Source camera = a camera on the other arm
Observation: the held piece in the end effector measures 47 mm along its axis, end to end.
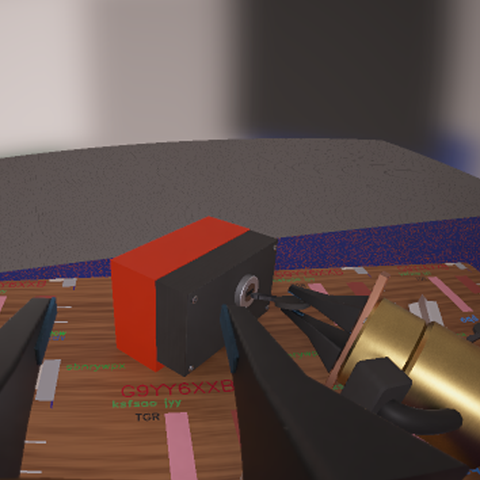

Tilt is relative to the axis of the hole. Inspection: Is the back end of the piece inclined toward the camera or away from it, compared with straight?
The back end is inclined 7° toward the camera.
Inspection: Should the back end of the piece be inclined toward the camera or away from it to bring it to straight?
The back end should be inclined 7° away from the camera.
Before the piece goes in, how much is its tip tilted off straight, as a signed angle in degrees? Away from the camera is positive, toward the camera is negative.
+7°
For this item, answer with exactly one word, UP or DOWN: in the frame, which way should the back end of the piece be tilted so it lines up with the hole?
DOWN
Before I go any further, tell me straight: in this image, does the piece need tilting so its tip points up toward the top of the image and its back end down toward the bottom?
Yes
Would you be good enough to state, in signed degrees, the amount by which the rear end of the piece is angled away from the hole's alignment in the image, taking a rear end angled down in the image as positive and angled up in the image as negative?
-10°
